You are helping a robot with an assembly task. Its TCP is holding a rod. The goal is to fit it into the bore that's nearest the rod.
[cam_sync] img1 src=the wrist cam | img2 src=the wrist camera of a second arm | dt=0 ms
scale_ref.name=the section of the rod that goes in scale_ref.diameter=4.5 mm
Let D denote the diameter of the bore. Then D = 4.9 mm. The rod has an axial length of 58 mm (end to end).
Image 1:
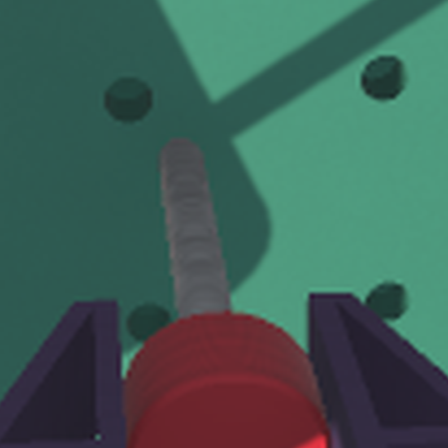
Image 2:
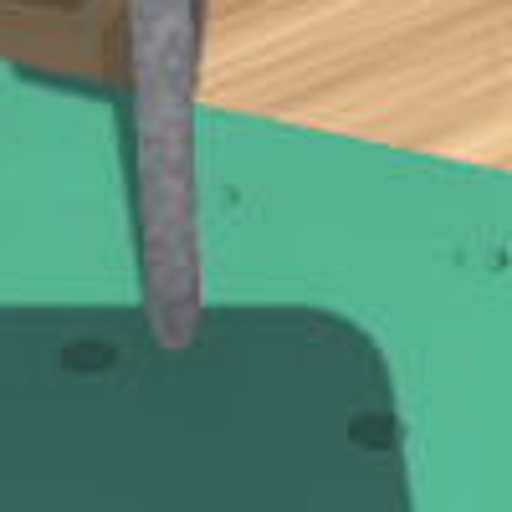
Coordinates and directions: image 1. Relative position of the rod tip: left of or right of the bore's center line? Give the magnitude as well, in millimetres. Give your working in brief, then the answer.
Leading end at [179, 150], bore at [128, 99]
Gap along the axis ≈ 0.1 mm
Pushed straight in, it lands at [179, 149]
Its miss has a component of 43.8 px right
Scale that way ≈ 9.88 px/mm
Offset = 43.8 / 9.88 = 4.4 mm
Answer: 4.4 mm right
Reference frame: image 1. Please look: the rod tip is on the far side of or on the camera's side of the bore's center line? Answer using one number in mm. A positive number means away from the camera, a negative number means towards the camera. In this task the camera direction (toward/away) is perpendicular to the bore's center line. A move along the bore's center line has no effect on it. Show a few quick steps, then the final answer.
Image 1: leading end at [179, 150], bore at [128, 99]
Image 2: leading end at [174, 339], bore at [87, 356]
Let g be the gap along the axis, d the offset away from image 1's camera, and s the offset to the right in image 1
s ≈ 4.4 mm
In image 1 it looks 5.6 mm out along the axis: 0.35 g + 0.94 d - 0.04 s = 5.6
In image 2 it looks 0.9 mm out along the axis: 0.79 g - 0.27 d + 0.54 s = 0.9
Solving: g = 0.2 mm, d = 6.1 mm
Answer: 6.1
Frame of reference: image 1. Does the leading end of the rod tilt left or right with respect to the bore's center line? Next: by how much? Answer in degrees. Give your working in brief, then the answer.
Leading end at [179, 150]
50 mm back along its center line: [220, 404]
If it were straight, that would be at [220, 404]
The difference has a component of 0.0 px left
At about 13.54 px/mm, that's 0.0 / 13.54 = 0.0 mm
Its back end leans asin(0.0 / 50) = 0° that way
Answer: 0 degrees
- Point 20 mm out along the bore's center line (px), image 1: [135, 178]
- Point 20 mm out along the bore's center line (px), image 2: [72, 153]
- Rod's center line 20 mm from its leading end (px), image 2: [166, 137]
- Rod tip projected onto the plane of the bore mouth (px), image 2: [174, 341]
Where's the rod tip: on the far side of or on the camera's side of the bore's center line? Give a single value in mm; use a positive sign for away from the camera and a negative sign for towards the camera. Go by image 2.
1.4
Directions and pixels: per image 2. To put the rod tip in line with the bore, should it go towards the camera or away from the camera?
Towards
